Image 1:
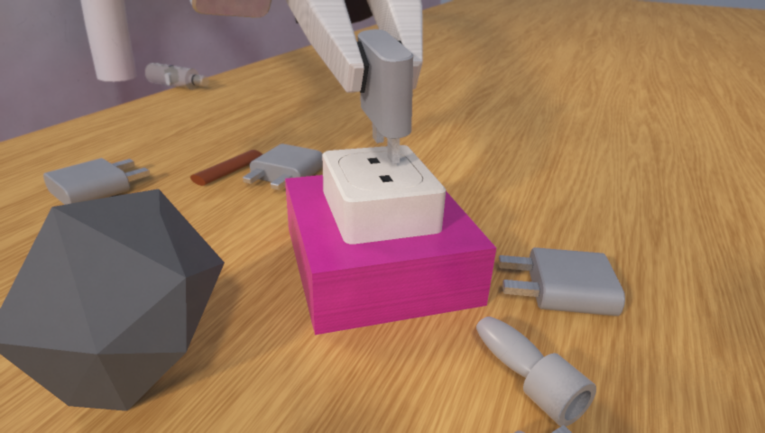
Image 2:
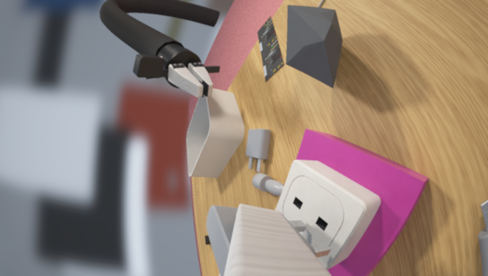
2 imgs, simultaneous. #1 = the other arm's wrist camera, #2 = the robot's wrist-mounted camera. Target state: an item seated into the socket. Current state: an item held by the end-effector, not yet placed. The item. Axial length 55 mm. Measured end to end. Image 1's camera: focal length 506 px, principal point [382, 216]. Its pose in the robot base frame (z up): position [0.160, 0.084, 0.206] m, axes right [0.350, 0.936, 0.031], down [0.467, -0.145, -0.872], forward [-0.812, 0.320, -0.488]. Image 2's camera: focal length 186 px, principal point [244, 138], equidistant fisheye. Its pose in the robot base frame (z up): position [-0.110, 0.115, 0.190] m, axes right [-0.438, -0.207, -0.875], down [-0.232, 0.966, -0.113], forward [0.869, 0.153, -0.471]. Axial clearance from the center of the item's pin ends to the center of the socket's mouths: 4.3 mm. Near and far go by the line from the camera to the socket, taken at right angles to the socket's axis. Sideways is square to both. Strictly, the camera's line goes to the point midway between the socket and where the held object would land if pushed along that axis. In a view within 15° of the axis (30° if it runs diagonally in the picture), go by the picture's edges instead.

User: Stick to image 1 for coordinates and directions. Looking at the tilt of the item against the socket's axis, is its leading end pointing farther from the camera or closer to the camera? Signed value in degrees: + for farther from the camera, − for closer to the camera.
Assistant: 9

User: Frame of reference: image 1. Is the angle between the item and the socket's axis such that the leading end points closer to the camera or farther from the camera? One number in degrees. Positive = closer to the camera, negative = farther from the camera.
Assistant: -9

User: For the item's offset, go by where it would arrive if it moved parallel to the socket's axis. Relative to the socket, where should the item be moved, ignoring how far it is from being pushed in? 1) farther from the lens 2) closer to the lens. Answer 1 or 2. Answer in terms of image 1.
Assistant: 2

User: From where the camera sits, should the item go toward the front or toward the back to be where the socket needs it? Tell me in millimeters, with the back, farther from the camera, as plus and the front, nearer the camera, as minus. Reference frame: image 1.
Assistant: -14.5 mm

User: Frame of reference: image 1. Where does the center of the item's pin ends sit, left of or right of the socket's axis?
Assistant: Right

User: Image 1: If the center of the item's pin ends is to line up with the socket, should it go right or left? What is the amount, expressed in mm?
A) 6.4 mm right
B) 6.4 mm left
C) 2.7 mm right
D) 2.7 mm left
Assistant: D

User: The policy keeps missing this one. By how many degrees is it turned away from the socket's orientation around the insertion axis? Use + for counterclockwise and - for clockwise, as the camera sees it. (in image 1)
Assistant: 4°

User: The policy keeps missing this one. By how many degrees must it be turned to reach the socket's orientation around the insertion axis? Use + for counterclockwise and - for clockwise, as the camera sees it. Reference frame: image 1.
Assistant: -4°

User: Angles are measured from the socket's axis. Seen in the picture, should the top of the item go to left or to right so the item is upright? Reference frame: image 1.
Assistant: right

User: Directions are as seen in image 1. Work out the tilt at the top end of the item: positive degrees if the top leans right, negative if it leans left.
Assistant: -3°
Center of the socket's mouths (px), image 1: [379, 169]
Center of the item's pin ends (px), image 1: [385, 150]
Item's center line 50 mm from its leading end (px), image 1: [384, 53]
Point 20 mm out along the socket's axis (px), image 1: [380, 130]
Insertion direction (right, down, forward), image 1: [-0.03, 0.87, 0.49]
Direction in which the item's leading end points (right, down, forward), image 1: [0.01, 0.79, 0.61]
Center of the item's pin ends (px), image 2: [314, 236]
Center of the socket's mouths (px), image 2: [309, 212]
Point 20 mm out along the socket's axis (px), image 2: [283, 218]
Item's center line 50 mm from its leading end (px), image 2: [227, 240]
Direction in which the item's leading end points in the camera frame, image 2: [0.90, 0.23, 0.37]
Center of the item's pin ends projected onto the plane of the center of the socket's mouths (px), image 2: [318, 234]
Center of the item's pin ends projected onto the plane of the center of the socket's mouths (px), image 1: [385, 158]
